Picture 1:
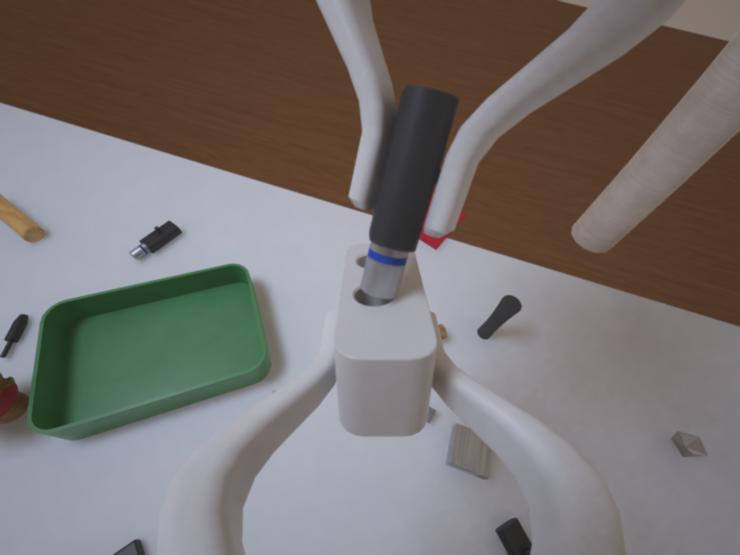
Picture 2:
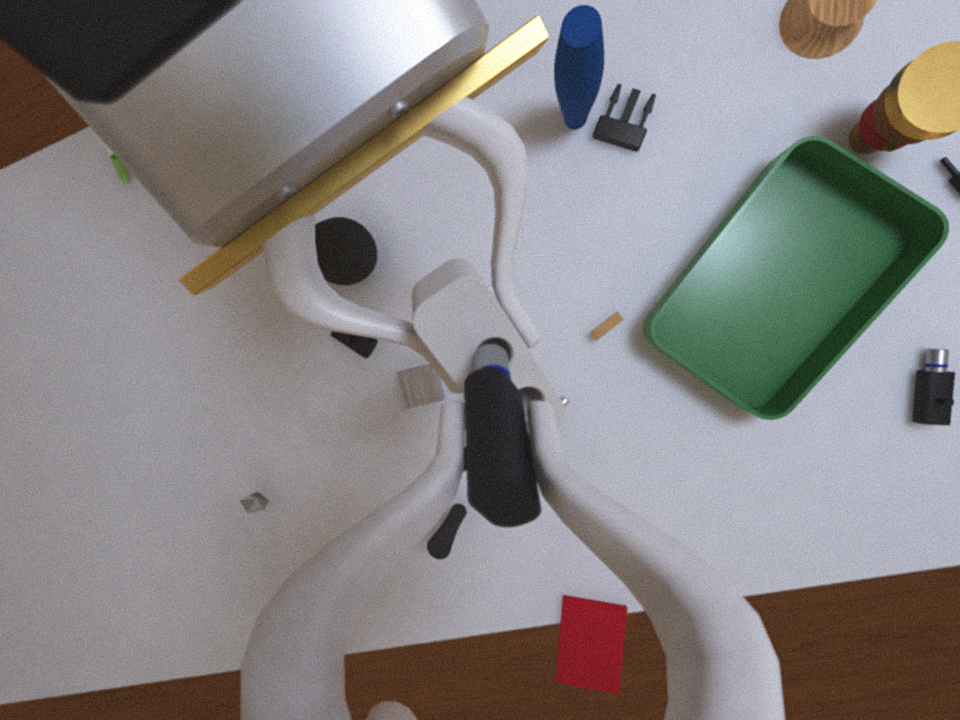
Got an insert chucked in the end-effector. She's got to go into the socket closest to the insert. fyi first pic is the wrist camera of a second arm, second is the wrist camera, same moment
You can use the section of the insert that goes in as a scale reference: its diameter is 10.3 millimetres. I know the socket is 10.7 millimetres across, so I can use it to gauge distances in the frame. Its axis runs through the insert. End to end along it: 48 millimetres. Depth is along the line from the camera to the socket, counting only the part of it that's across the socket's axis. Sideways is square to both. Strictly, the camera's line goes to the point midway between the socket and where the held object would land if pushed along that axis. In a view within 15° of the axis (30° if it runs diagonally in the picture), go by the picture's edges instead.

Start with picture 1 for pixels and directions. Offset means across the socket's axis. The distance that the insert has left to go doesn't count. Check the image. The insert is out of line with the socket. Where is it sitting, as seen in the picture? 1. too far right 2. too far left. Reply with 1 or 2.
1

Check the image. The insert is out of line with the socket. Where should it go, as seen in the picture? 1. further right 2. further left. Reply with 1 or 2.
2

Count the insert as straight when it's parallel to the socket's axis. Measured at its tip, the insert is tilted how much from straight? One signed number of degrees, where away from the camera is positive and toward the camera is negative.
-11°

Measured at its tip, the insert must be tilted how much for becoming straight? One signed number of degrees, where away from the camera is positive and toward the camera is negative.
+11°

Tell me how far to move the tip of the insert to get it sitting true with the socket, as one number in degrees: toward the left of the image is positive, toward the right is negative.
-13°

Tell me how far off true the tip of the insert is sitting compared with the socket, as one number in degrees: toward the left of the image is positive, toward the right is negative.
13°

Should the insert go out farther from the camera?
Yes

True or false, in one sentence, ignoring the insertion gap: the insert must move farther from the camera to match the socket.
True, it must move farther from the camera.

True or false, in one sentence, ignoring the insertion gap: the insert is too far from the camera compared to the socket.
False, it is not too far from the camera.
